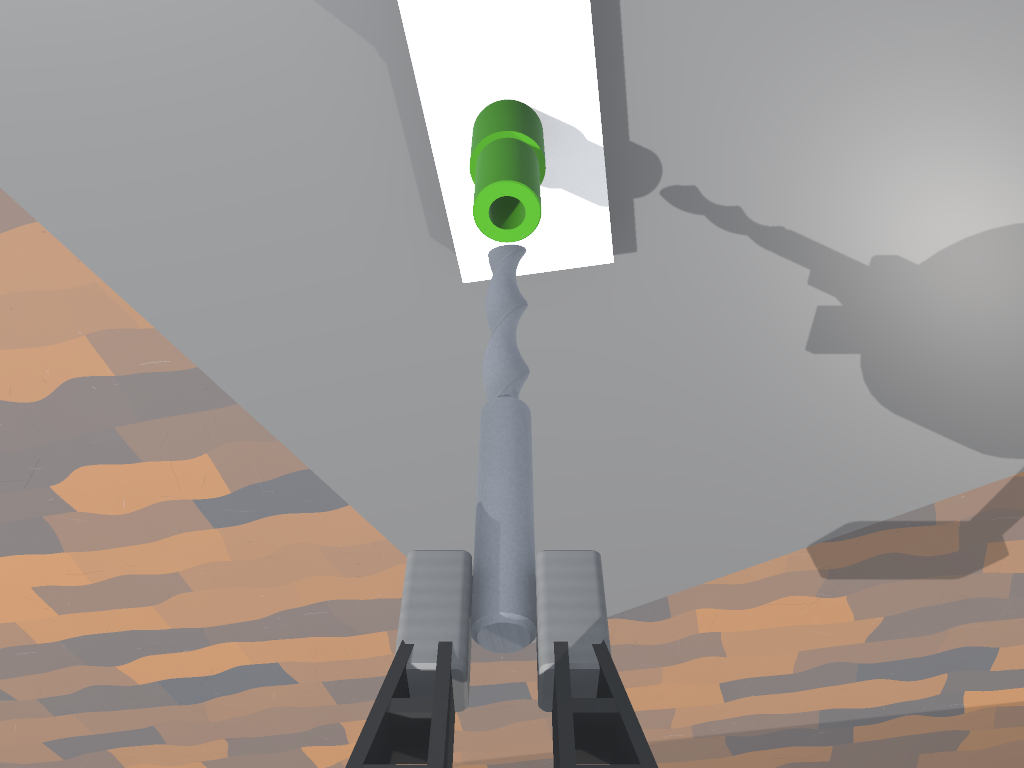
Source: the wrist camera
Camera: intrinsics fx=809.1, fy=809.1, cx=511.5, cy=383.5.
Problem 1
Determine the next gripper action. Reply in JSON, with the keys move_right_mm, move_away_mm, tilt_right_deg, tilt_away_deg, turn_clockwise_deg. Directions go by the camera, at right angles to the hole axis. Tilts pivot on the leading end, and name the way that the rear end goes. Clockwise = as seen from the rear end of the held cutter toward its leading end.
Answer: {"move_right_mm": -0.1, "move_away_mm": 0.0, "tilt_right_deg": 0, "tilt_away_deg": 0, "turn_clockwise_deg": 0}
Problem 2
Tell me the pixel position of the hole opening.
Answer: [507, 213]
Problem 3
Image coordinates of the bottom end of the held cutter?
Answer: [507, 252]
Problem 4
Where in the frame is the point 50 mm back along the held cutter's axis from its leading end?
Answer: [506, 380]
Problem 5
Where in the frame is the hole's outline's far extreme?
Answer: [507, 229]
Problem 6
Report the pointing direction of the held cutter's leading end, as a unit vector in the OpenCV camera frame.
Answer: [0.00, -0.63, 0.77]
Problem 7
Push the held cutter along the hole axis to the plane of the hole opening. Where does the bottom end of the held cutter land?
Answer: [507, 213]
